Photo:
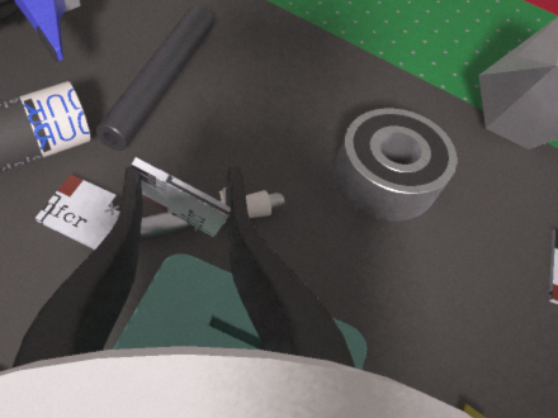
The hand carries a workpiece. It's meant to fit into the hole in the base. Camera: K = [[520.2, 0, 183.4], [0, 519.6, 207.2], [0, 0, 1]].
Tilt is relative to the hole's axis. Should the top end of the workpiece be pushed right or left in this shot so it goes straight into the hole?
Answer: Left.
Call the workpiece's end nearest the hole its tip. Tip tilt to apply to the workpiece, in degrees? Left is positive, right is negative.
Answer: -5.2°
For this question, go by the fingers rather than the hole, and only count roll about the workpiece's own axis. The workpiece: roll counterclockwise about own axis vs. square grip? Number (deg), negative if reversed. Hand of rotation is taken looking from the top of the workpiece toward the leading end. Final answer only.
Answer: -28.3
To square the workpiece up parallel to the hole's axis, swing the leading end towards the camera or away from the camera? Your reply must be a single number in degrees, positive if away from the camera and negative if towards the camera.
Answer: -21.1
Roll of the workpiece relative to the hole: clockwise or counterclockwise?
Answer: Clockwise
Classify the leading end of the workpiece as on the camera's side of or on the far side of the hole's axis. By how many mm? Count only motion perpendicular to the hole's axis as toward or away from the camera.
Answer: Far side, 22.4 mm
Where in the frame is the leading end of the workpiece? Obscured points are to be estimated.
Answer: [177, 213]
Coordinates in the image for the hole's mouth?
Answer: [248, 338]
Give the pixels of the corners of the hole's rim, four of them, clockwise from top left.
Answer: [212, 315], [290, 351], [286, 361], [208, 324]
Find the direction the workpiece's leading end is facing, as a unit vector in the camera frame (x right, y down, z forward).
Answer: [-0.04, 0.20, 0.98]
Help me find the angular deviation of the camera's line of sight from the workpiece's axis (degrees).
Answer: 10.8°
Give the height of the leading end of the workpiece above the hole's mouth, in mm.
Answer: 29.5 mm
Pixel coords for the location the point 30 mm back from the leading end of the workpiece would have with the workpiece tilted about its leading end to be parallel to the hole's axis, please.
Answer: [176, 143]
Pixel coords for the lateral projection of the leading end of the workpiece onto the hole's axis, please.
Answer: [261, 299]
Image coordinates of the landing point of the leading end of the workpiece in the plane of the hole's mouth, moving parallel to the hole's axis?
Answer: [178, 261]
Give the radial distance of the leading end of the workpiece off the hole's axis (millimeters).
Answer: 33.1 mm
